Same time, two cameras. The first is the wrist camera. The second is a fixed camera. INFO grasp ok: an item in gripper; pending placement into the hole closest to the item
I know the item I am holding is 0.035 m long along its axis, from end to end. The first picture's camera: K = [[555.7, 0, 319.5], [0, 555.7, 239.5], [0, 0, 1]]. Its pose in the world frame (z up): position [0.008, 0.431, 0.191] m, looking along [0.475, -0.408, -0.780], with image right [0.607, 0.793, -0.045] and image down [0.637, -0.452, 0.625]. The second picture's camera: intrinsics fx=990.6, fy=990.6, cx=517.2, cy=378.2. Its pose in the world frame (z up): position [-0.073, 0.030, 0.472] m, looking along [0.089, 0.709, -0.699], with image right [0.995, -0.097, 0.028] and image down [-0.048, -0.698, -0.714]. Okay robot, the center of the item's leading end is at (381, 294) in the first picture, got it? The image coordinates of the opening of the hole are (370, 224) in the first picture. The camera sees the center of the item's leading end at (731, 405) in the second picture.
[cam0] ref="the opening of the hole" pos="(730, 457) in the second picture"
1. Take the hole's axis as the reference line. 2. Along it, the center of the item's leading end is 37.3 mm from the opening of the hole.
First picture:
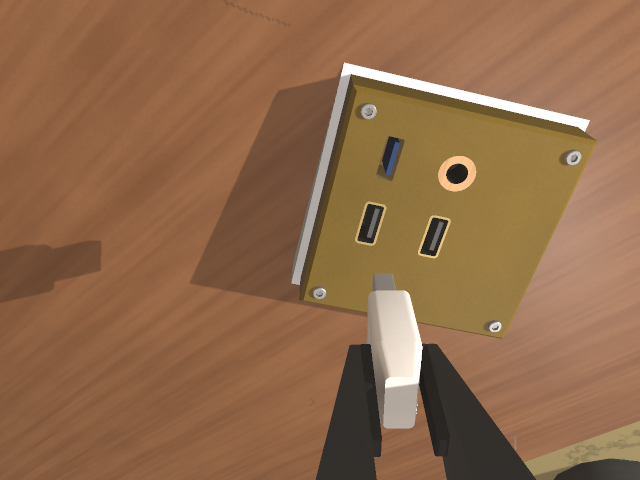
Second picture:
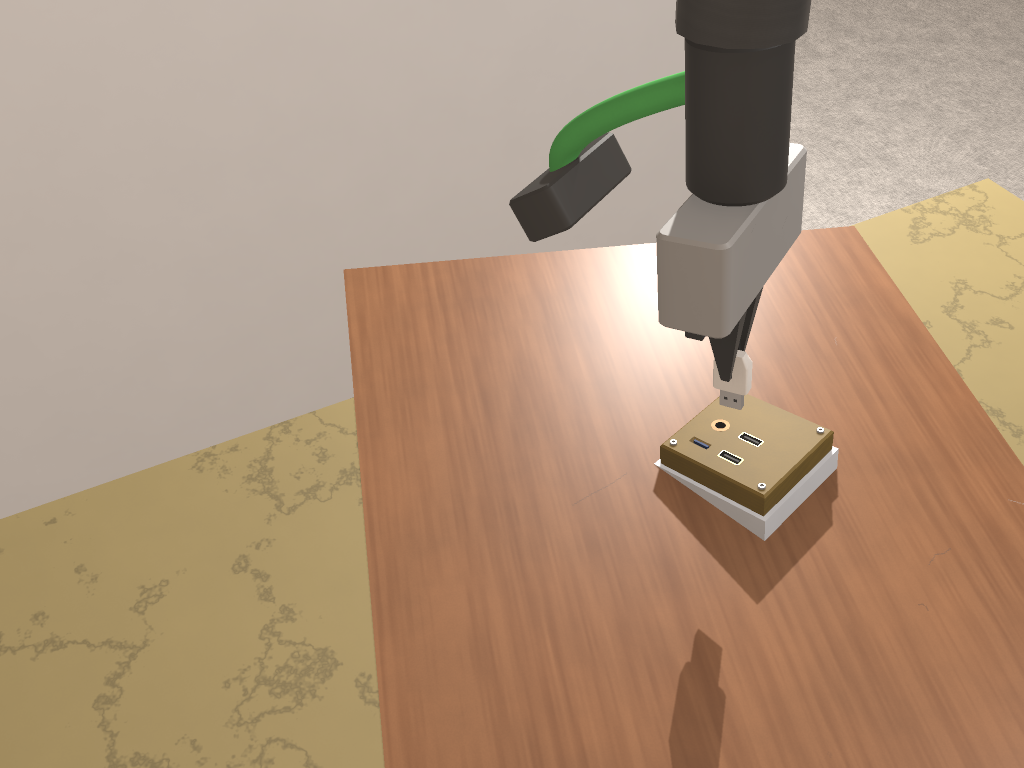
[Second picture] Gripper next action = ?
Twist the item 14° clockwise, as seen from its back end. Then push it straight in.

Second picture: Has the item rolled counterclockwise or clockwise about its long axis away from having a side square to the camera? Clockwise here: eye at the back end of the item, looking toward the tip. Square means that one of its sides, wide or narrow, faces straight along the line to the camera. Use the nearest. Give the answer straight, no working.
clockwise

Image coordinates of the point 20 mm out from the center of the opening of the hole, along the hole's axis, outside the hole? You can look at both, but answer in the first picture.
(376, 258)

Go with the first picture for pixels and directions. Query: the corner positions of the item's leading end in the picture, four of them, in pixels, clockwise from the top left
(372, 272), (392, 272), (390, 315), (371, 315)

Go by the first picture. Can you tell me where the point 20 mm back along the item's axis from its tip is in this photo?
(391, 349)

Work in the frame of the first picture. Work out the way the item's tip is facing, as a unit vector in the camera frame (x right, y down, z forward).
[0.00, -0.47, 0.88]

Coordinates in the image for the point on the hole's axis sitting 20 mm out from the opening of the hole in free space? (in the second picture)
(731, 430)

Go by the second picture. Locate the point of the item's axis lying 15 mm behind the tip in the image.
(732, 383)

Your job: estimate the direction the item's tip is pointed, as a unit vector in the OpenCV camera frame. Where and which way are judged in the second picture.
[0.11, 0.80, 0.59]

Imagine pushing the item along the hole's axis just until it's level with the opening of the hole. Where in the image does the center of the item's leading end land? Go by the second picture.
(730, 457)

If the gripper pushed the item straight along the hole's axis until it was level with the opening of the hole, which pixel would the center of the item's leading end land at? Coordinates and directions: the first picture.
(369, 223)
